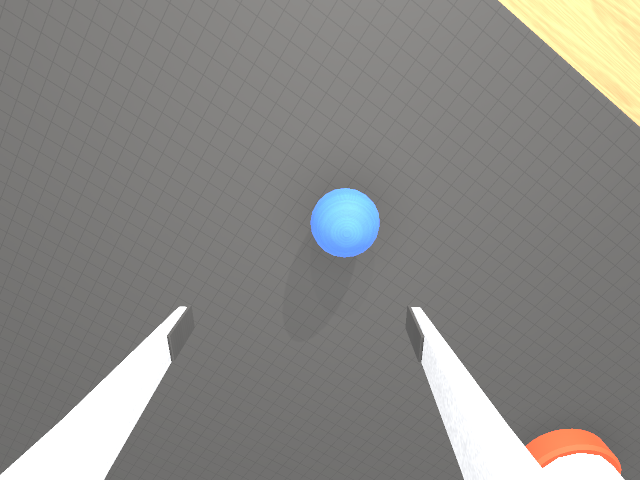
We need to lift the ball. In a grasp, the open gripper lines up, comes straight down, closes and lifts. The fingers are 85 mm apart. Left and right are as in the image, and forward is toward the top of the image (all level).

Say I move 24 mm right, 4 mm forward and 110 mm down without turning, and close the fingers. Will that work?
Yes

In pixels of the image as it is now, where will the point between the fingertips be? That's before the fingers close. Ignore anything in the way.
(344, 225)
